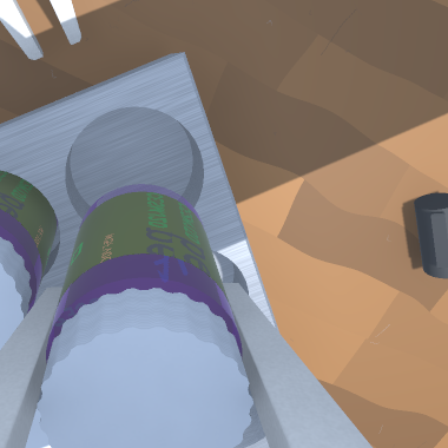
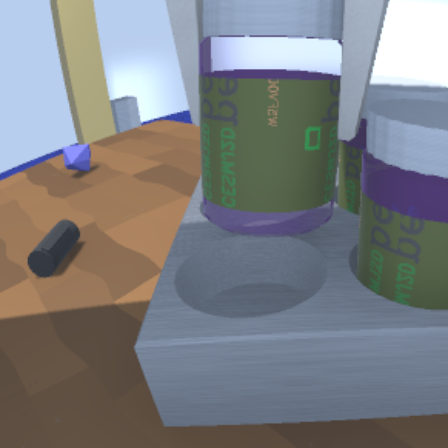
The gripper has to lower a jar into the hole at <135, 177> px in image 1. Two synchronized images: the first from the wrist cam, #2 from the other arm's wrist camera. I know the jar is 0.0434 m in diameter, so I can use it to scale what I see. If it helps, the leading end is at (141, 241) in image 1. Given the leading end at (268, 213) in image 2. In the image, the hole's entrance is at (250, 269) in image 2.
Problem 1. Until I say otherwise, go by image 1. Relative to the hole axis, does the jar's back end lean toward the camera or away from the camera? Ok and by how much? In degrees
Away, 3.7°

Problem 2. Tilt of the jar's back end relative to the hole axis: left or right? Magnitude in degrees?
Left, 4.3°

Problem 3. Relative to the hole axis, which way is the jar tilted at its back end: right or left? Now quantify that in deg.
Left, 4.3°

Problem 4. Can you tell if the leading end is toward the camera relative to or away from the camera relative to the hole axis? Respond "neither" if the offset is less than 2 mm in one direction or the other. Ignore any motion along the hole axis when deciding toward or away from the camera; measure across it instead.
Away

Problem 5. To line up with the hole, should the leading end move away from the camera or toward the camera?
Toward
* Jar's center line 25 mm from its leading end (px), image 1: (142, 281)
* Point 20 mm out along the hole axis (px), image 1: (139, 193)
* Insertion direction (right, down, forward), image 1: [-0.08, -0.31, 0.95]
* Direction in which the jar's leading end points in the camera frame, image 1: [-0.02, -0.38, 0.92]
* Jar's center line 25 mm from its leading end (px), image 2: (269, 142)
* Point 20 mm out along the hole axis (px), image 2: (244, 212)
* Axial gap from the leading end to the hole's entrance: 10.6 mm
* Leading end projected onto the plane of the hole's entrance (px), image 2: (270, 240)
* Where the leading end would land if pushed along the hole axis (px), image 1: (139, 229)

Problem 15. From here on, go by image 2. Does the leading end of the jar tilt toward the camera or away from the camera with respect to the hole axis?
Toward

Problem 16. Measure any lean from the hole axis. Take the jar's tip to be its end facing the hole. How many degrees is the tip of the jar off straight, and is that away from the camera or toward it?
2.5°, toward the camera

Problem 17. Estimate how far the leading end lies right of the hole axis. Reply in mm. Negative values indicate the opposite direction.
7.4

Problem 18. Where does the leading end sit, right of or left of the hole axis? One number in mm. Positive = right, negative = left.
7.4
